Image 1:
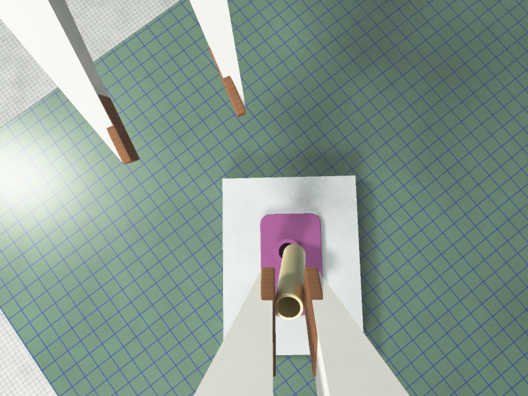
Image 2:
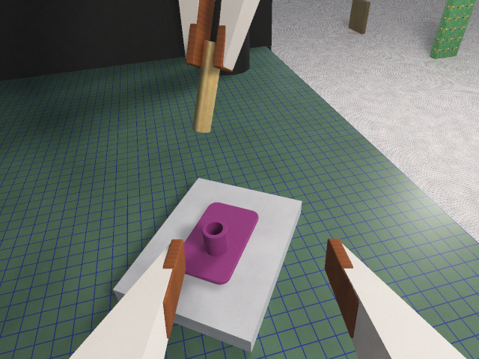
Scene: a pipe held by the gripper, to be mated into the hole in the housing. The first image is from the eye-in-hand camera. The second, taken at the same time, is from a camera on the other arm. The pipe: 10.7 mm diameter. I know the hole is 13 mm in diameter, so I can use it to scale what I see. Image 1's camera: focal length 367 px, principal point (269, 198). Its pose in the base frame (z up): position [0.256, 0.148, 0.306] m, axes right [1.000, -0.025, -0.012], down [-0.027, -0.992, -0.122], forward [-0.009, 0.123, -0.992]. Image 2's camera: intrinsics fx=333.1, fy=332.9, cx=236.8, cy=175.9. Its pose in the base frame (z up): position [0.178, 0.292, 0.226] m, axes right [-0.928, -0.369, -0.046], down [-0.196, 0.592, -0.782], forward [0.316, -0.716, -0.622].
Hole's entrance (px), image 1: (287, 251)
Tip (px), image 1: (294, 254)
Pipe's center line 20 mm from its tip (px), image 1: (292, 272)
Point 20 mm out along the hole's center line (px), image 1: (288, 252)
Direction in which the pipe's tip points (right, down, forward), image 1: [0.11, -0.24, 0.97]
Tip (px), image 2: (201, 130)
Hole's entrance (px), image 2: (214, 228)
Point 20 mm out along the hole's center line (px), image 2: (212, 209)
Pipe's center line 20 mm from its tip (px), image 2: (206, 96)
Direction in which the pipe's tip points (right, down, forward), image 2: [-0.18, 0.91, 0.36]
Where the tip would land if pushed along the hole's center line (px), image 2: (214, 228)
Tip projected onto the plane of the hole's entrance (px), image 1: (287, 250)
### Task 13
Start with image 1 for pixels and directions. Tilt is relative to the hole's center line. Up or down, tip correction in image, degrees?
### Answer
Down 21°
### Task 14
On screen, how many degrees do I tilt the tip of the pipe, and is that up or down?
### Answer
21°, down
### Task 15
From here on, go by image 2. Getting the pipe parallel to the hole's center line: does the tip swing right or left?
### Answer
Right
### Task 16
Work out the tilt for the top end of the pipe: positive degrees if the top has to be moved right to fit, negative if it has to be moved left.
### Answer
-15°
